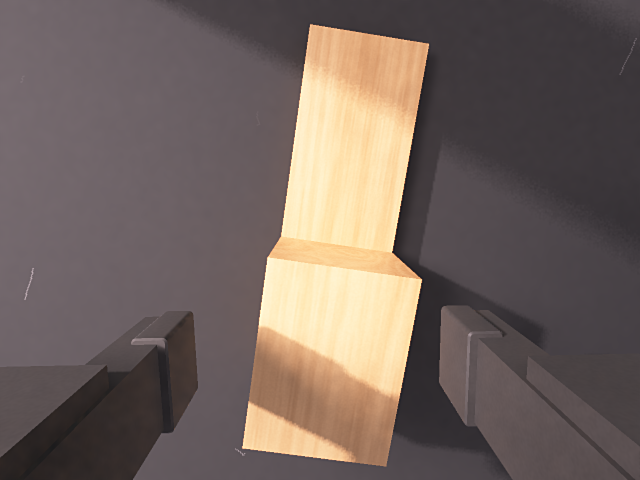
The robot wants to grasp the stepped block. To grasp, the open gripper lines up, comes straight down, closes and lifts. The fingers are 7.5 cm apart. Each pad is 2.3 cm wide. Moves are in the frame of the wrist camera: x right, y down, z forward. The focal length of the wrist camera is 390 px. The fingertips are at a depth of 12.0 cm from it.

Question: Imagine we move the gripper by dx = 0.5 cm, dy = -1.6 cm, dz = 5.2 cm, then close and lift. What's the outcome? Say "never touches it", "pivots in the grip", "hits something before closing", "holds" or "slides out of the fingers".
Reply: holds

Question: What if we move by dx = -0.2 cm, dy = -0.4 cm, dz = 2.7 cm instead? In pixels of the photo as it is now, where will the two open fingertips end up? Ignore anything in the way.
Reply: [215, 319] and [413, 315]
